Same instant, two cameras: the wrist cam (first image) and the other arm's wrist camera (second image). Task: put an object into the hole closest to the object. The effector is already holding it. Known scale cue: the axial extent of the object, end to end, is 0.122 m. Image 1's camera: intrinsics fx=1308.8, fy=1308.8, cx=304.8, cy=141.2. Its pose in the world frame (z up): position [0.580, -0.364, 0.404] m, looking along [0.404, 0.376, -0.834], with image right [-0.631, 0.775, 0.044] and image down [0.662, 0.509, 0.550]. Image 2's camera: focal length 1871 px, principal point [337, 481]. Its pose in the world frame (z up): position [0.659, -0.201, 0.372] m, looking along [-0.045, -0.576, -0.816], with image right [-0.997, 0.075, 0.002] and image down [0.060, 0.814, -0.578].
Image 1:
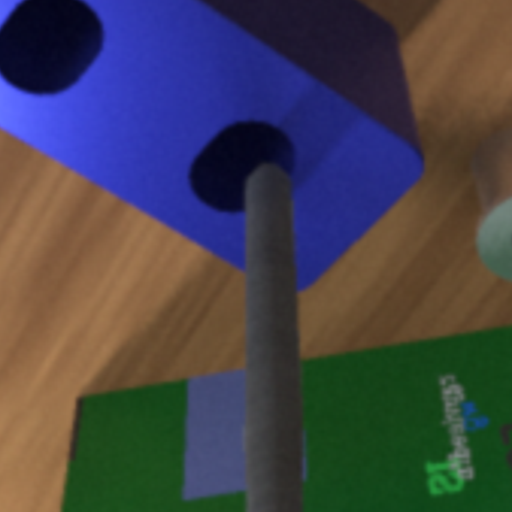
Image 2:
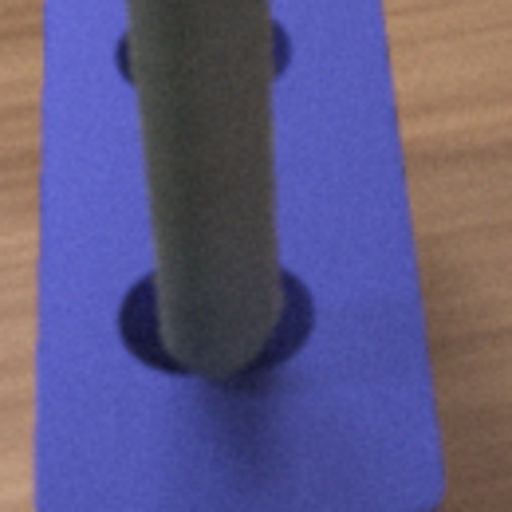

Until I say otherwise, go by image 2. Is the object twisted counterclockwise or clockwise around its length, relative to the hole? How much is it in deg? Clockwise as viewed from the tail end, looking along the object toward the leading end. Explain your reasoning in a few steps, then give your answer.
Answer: Across its leading end, its midline runs from [195, 373] to [253, 335]
Matched to the hole, that would run from [187, 356] to [262, 352]
So it's rolled about 37° counterclockwise
Answer: 37° counterclockwise
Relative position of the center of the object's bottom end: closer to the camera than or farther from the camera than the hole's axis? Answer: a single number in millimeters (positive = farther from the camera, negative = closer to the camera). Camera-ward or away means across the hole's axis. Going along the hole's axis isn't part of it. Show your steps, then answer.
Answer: Image 2: leading end at [224, 354], hole at [216, 315]
Image 1: leading end at [268, 181], hole at [242, 167]
Let g be the gap along the axis, d the offset away from image 2's camera, and s the offset to the right in image 2
s ≈ 0.4 mm
In image 2 it looks -3.1 mm out along the axis: 0.65 g + 0.76 d = -3.1
In image 1 it looks 1.9 mm out along the axis: 0.57 g - 0.49 d - 0.66 s = 1.9
Solving: g = 0.2 mm, d = -4.2 mm
Answer: -4.2
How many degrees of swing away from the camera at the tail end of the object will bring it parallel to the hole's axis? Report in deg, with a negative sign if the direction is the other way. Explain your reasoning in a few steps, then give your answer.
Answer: If it were straight, the object would be seen about 39° from end-on
It's seen about 40° from end-on
Its tail end leans 40 - 39 = 1° farther from the camera, so its leading end points closer to the camera
Answer: -1
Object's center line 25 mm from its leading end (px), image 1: [271, 297]
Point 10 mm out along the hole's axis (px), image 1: [242, 210]
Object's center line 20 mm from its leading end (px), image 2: [211, 176]
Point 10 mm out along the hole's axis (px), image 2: [210, 232]
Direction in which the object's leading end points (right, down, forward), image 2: [0.00, 0.59, 0.81]
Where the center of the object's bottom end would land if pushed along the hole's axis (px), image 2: [224, 356]
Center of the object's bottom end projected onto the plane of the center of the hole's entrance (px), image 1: [268, 180]
